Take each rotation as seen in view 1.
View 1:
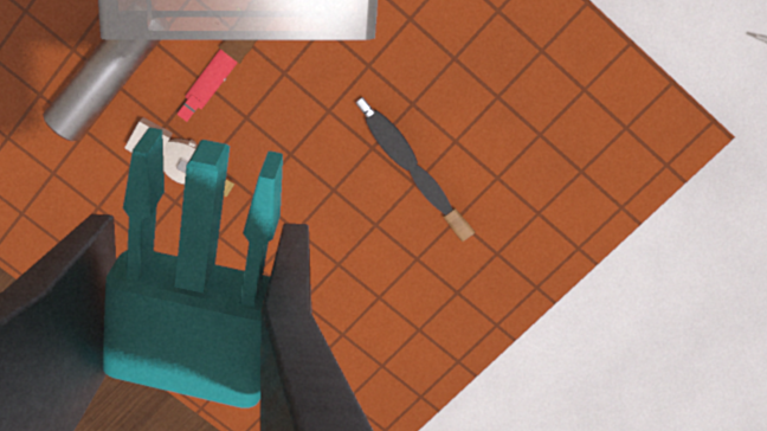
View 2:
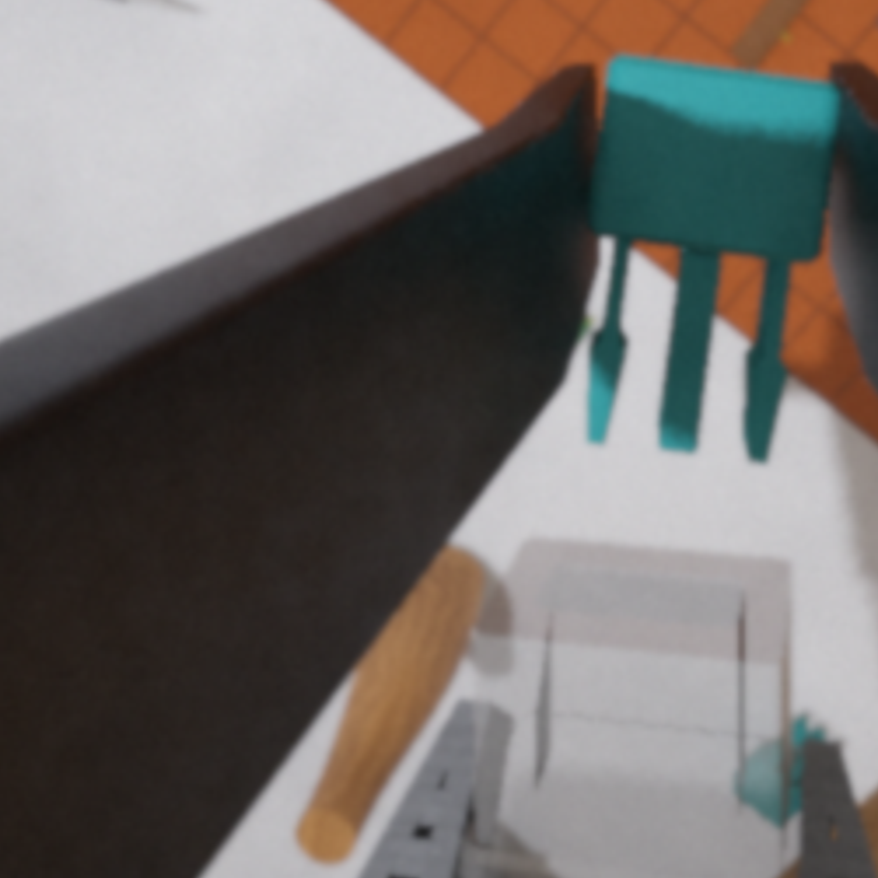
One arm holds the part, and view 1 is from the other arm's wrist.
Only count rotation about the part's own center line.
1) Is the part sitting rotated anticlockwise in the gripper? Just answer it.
No

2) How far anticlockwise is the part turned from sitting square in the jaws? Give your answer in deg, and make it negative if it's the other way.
-4
